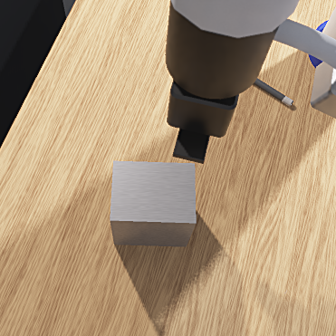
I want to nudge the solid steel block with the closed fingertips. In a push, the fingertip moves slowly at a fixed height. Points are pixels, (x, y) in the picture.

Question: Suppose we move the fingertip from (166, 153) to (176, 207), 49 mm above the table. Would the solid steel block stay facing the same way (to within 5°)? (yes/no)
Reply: no

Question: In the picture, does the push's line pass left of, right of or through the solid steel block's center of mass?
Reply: Right of it

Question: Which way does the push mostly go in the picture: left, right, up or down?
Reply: down
